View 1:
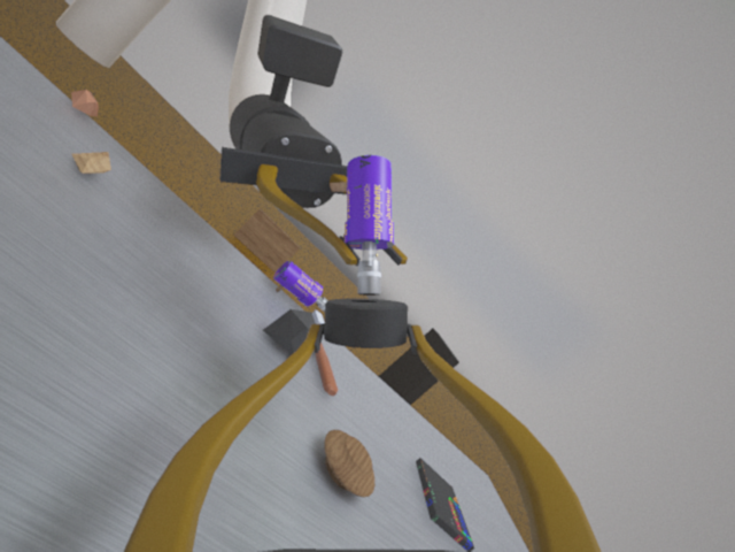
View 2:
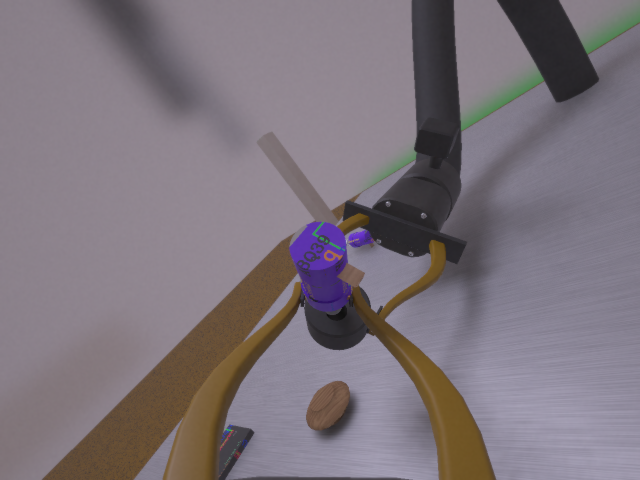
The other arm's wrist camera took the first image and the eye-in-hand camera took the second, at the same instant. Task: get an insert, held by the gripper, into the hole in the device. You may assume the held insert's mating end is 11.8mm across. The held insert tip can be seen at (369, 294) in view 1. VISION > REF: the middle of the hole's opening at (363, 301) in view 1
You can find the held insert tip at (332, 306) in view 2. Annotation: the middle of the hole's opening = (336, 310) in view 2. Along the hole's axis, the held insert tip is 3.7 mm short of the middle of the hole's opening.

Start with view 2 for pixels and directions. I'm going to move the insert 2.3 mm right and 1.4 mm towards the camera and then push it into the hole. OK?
Not yet. Swing the insert's back end 4° right and 9° away from the camera, pivoting on its tip. Then make that move, and guide it straight in.
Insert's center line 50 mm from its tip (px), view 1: (369, 201)
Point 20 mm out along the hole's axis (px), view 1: (365, 262)
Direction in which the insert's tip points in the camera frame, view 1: [0.00, 0.99, -0.15]
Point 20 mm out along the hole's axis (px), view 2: (335, 293)
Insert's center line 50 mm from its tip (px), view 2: (323, 267)
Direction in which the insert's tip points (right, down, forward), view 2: [0.12, 0.55, 0.83]
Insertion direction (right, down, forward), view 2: [0.06, 0.68, 0.73]
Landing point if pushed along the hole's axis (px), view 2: (332, 309)
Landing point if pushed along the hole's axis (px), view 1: (368, 301)

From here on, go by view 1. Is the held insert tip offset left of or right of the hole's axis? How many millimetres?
Right, 2.7 mm

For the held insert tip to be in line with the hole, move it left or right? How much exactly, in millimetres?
Left, 2.7 mm
